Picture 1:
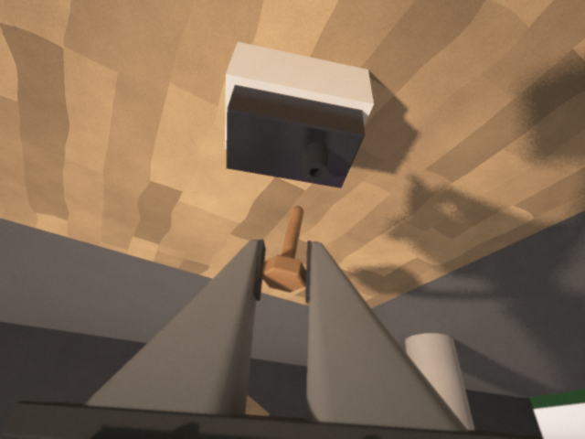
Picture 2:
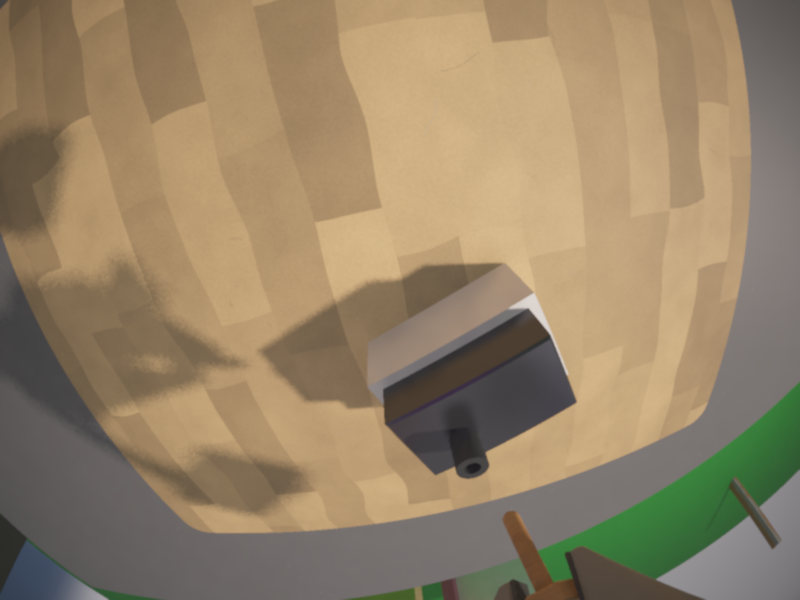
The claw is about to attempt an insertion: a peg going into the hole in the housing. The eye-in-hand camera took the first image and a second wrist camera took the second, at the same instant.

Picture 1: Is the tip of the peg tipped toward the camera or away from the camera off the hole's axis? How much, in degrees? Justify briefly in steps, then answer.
Tip at (298, 207)
20 mm back along its center line: (287, 257)
If it were straight, that would be at (295, 259)
The difference has a component of 1.3 px toward the camera
At about 1.73 px/mm, that's 1.3 / 1.73 = 0.8 mm
Its tail end leans asin(0.8 / 20) = 2° that way, so its tip points away from the camera
=> away, 2 degrees
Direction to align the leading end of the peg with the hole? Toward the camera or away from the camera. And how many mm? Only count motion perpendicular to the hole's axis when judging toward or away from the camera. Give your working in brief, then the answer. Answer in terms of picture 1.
Picture 1: tip at (298, 207), hole at (315, 172)
Picture 2: tip at (508, 512), hole at (472, 468)
Let g be the gap along the axis, d the offset away from picture 1's camera, and s the offset to the right in picture 1
s ≈ -5.4 mm
In picture 1 it looks 11.5 mm out along the axis: 0.7 g + 0.72 d + 0.02 s = 11.5
In picture 2 it looks 13.2 mm out along the axis: 0.8 g - 0.54 d + 0.26 s = 13.2
Solving: g = 17.6 mm, d = -1.0 mm
=> away, 1.0 mm
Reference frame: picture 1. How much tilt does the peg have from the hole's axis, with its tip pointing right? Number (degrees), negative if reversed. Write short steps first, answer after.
Tip at (298, 207)
20 mm back along its center line: (287, 257)
If it were straight, that would be at (295, 259)
The difference has a component of 7.4 px left
At about 3.4 px/mm, that's 7.4 / 3.4 = 2.2 mm
Its tail end leans asin(2.2 / 20) = 6° that way, so its tip points right
=> 6
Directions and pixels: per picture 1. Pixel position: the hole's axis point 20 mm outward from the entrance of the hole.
(314, 215)
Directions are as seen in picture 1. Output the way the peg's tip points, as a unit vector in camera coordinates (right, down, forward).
[0.17, -0.76, 0.63]
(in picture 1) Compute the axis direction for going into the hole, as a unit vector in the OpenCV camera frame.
[0.06, -0.79, 0.60]
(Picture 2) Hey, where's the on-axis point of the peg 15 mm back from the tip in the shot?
(532, 563)
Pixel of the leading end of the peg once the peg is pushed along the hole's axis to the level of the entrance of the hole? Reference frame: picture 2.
(490, 459)
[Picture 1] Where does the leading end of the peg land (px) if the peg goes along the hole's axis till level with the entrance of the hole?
(300, 170)
